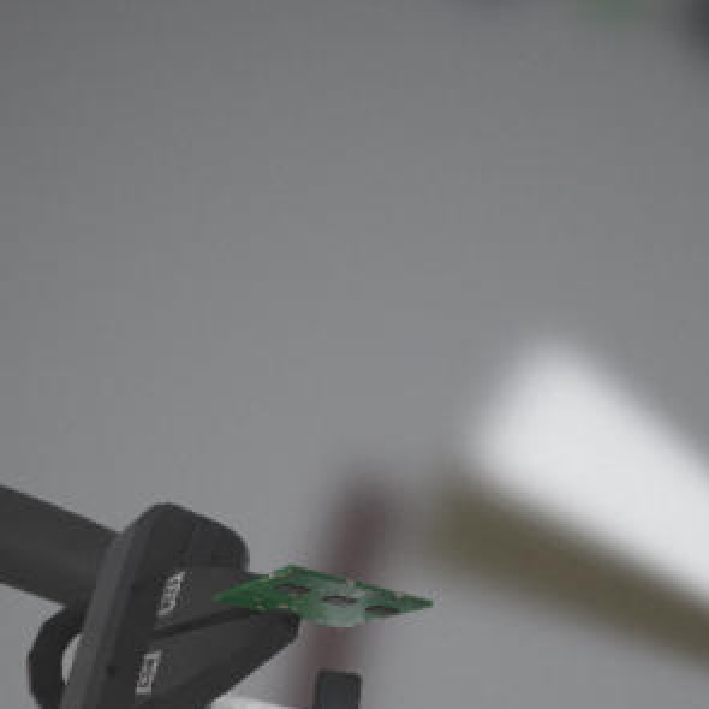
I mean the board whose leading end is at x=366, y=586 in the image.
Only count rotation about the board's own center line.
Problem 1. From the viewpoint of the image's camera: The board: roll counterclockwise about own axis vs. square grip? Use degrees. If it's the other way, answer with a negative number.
+9
